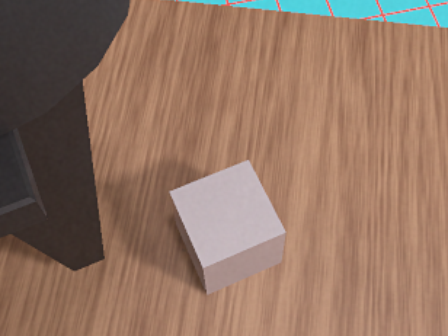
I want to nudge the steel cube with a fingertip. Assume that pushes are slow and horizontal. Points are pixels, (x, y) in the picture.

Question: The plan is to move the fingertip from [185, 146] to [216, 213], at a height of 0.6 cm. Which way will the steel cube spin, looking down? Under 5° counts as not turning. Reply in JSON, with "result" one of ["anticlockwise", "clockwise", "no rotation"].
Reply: {"result": "no rotation"}

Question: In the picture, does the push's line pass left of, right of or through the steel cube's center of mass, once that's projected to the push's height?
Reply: Through it

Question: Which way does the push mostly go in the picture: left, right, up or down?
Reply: down
